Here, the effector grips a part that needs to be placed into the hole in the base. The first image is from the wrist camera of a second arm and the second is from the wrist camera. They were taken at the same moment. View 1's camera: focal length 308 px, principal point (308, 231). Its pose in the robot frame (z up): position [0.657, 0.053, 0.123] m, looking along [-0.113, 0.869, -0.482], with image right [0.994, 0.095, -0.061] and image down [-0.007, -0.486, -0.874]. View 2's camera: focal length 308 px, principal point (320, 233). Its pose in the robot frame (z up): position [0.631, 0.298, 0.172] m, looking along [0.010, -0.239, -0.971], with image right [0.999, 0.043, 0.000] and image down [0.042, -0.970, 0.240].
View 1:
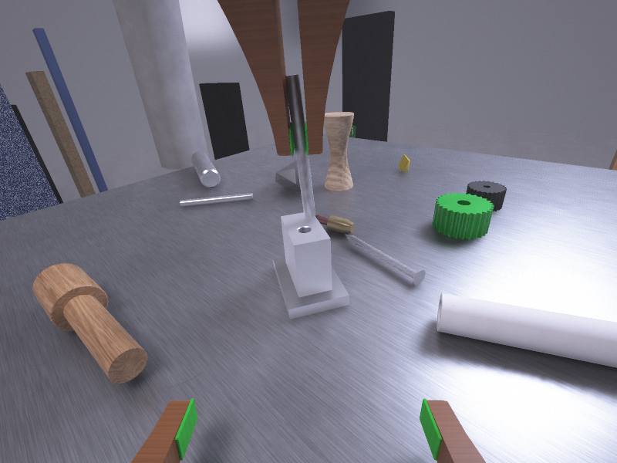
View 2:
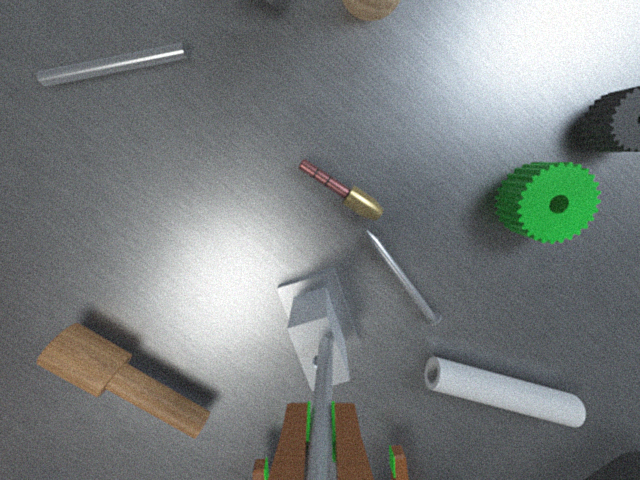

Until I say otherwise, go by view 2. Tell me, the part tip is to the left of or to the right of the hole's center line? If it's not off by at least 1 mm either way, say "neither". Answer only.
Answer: right
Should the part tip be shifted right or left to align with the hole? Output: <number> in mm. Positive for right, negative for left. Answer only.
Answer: -2.8
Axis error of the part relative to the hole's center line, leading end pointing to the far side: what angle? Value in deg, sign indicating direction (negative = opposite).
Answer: 0
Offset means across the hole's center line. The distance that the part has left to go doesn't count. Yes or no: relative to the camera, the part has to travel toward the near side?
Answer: No
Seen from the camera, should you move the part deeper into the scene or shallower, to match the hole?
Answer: Deeper
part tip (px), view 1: (309, 214)
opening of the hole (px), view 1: (304, 229)
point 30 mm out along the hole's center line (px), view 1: (300, 177)
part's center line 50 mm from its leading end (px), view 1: (298, 126)
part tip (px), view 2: (326, 343)
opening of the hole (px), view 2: (320, 361)
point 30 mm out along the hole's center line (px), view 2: (320, 411)
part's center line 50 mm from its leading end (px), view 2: (319, 438)
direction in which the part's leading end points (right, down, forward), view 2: [0.06, -0.24, 0.97]
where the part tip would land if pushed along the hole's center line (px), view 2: (326, 339)
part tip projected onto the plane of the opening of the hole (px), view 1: (310, 219)
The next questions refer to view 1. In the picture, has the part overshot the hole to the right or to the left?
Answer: It has overshot to the right.
